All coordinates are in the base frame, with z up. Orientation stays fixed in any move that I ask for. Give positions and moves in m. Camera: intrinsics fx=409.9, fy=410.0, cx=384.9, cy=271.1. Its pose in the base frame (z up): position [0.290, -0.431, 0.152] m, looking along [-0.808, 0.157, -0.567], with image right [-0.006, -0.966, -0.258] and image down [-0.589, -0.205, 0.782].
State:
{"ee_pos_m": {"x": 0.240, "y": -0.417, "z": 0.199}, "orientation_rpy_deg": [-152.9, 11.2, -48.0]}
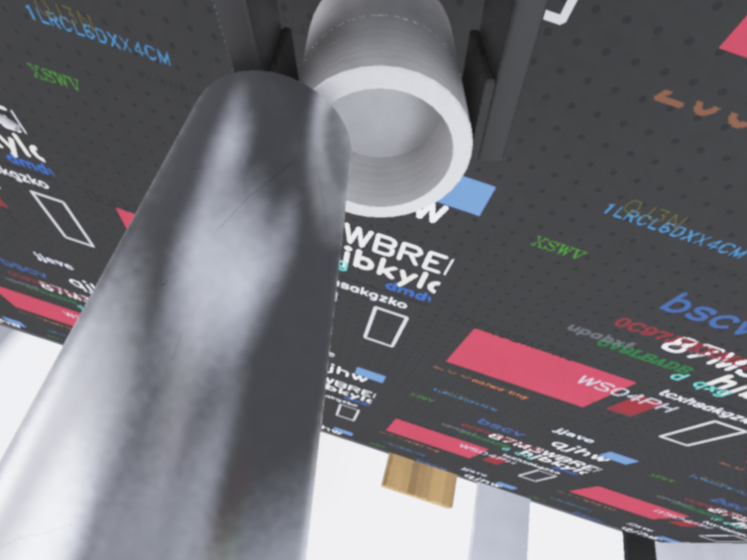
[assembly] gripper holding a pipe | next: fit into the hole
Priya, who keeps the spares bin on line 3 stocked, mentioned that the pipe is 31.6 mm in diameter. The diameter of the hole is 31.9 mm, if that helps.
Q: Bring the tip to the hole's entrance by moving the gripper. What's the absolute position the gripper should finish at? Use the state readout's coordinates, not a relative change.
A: {"x": 0.235, "y": -0.437, "z": 0.190}
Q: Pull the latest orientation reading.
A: [-152.9, 11.2, -48.0]
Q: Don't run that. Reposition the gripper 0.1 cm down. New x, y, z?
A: {"x": 0.240, "y": -0.417, "z": 0.198}
